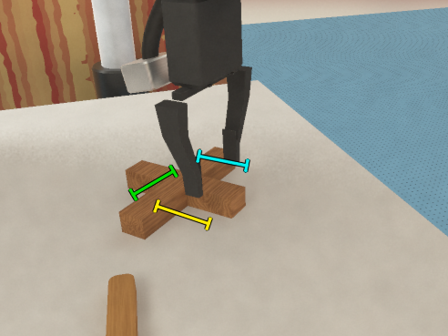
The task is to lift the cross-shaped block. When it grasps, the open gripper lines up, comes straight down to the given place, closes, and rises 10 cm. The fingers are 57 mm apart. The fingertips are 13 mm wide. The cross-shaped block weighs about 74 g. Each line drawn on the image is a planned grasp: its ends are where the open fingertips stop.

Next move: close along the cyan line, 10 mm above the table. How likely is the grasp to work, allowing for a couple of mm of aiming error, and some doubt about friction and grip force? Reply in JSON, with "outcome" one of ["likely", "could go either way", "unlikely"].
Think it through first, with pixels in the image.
Open fingertips: (198, 156) and (246, 165)
Way in: clear.
The fingers overlap it by 10 mm from their tips.
Width at the pads: 25 mm
Once gripped, the pads press on it about 5° from head-on.
Weight: about 74 g
Center of mass: (183, 187), 65 mm horizontally from the middle of where it's gripped
The pads can hold that.
Answer: {"outcome": "likely"}
